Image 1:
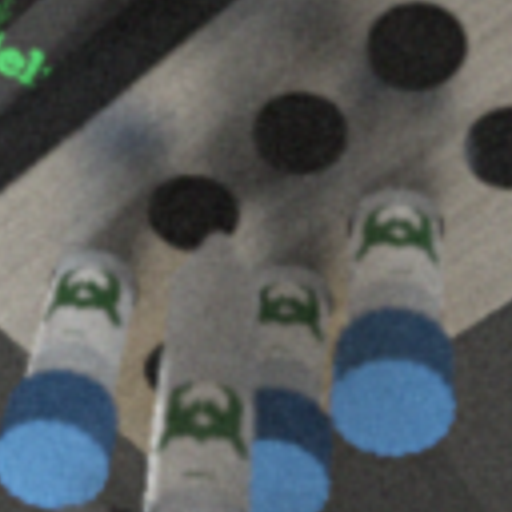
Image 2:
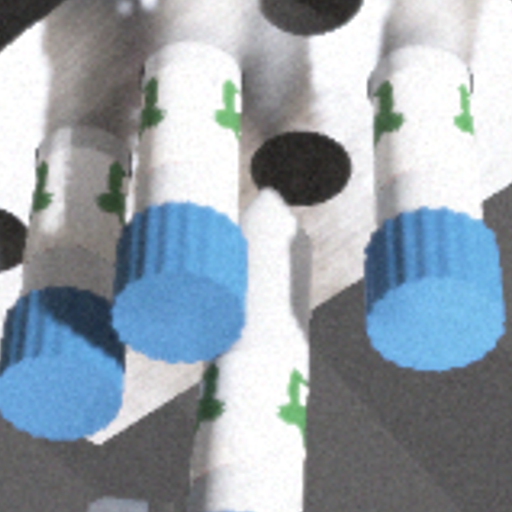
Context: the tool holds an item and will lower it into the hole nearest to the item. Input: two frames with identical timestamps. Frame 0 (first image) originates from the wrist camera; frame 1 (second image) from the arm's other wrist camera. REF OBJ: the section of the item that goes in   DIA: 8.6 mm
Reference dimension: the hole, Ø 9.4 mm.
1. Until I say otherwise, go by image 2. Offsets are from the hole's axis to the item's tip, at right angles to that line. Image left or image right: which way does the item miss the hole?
Image left
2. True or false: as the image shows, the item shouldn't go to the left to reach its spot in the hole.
True
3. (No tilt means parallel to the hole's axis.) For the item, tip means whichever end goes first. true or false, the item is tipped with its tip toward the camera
false
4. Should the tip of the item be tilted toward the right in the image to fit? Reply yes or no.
no
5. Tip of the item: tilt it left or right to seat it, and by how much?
Left by 2°
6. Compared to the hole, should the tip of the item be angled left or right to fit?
Left.
